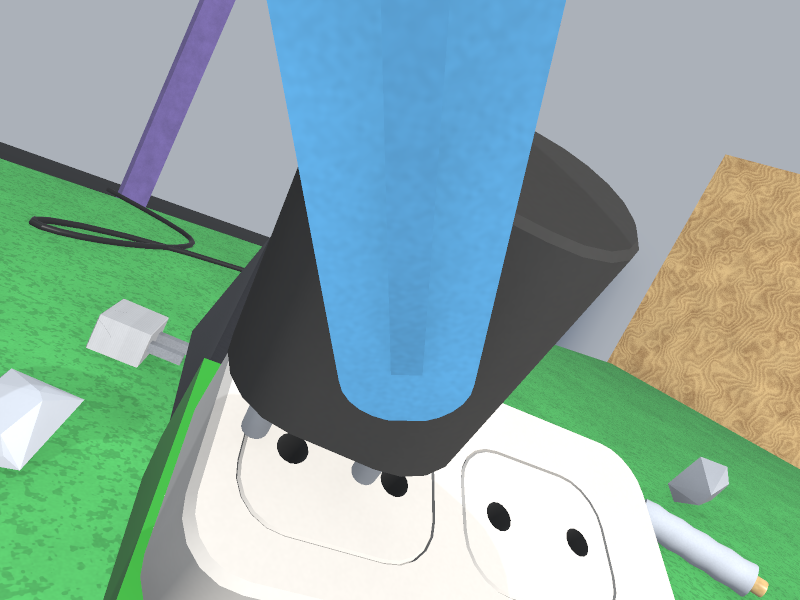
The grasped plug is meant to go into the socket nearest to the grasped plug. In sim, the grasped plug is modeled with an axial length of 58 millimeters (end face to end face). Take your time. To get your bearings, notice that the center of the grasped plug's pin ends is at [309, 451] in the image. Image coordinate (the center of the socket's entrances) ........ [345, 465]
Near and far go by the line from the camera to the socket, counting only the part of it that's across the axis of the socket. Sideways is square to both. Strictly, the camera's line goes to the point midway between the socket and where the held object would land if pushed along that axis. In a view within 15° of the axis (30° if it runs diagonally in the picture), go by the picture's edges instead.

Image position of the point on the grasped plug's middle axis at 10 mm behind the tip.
[331, 416]
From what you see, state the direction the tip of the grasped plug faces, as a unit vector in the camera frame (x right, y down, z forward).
[-0.42, 0.69, 0.58]
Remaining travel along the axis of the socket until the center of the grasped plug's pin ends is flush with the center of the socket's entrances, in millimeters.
1.3 mm
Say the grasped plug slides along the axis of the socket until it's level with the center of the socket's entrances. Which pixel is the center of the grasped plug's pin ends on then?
[305, 455]
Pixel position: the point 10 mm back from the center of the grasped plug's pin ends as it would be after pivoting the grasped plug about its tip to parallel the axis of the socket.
[336, 420]
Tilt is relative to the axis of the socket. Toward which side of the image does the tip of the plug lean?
Right
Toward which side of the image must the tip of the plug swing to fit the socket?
Left
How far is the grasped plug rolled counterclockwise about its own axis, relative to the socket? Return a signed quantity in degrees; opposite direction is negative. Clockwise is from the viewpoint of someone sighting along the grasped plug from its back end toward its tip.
-9
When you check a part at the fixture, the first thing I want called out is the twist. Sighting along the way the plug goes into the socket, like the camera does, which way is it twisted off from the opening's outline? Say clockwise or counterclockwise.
clockwise
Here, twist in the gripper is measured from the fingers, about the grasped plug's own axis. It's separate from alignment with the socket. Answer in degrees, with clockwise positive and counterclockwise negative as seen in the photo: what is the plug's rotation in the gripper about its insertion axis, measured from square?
+9°
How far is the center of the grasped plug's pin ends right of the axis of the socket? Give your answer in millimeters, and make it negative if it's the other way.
-5.8
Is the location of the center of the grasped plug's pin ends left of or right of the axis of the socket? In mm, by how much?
left, 5.8 mm
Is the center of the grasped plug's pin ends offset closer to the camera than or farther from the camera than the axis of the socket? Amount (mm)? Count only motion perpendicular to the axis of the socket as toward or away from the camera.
closer, 4.2 mm
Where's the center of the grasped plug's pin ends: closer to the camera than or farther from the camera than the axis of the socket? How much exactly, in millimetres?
closer, 4.2 mm
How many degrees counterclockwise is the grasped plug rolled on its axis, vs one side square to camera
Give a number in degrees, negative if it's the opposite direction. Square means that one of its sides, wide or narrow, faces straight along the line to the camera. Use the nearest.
11
